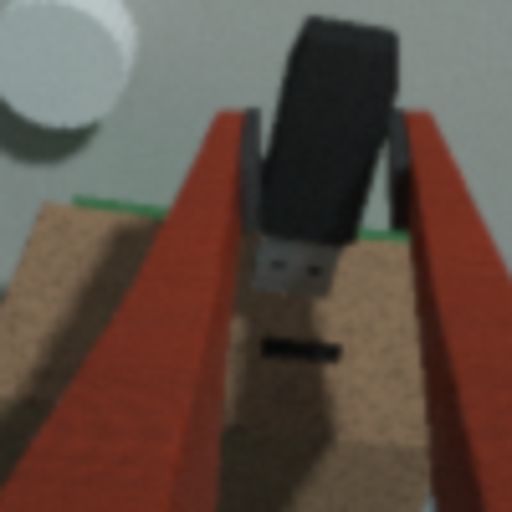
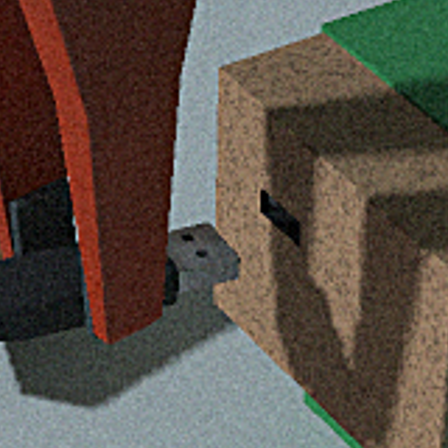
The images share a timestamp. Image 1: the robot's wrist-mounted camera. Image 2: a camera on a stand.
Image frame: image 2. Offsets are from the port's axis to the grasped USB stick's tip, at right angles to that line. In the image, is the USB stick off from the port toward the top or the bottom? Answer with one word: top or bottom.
bottom

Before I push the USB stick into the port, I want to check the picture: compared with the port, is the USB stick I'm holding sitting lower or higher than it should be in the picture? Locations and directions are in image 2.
lower

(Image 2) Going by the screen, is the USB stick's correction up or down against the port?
The correction is up on the screen.

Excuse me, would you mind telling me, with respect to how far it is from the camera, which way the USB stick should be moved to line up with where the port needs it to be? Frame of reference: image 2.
Farther from the camera

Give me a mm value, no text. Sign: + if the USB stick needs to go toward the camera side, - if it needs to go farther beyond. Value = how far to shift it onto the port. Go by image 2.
-2.2

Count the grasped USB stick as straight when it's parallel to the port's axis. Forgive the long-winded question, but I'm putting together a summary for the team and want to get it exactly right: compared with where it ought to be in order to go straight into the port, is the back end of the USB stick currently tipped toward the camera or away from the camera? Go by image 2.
Away

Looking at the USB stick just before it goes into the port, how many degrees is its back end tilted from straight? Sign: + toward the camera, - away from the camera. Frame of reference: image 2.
-2.3°

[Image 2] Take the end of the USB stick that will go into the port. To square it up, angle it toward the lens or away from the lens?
Away from the lens

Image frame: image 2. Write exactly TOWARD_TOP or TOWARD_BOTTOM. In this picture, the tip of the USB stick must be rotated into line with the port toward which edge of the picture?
TOWARD_TOP
